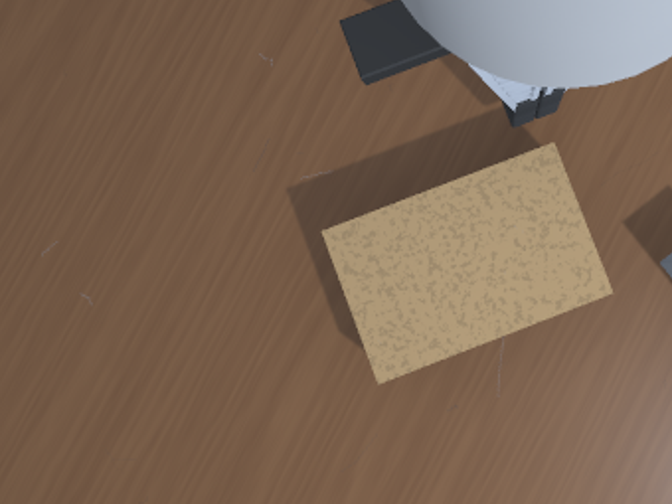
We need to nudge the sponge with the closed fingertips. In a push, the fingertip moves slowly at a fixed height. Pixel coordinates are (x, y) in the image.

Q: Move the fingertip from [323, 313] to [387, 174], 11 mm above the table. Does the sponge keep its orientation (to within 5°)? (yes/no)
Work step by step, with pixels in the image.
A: In the image, it goes mostly up.
The center of mass is at [468, 261].
The push's line passes left of the center of mass.
Pushing up, left of the center of mass, turns it clockwise.
Answer: no
